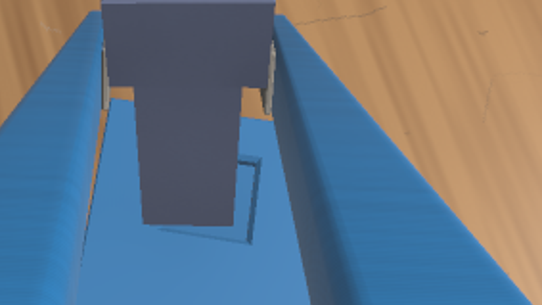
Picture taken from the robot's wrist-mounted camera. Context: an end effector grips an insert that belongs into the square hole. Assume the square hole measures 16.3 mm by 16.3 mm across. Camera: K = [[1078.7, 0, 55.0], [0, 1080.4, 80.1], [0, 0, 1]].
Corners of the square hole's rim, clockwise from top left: (174, 148), (256, 161), (247, 239), (162, 226)
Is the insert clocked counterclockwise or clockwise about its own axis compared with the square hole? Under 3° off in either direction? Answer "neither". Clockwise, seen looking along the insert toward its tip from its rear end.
Counterclockwise
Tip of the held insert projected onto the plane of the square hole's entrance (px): (185, 209)
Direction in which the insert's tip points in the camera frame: [0.10, 0.59, 0.80]
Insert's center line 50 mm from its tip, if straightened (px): (201, 64)
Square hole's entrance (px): (209, 193)
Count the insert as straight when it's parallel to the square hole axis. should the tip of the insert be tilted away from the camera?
yes
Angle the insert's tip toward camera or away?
away
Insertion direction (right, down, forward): [0.07, 0.43, 0.90]
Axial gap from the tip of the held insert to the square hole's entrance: 1.25 cm
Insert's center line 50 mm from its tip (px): (187, 10)
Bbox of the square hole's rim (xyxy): [162, 148, 256, 239]
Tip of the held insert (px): (187, 187)
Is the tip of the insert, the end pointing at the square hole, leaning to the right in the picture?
Yes
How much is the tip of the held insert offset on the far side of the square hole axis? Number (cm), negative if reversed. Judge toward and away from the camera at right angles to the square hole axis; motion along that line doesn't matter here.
-0.41
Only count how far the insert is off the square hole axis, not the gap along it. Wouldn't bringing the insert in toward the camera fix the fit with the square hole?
No
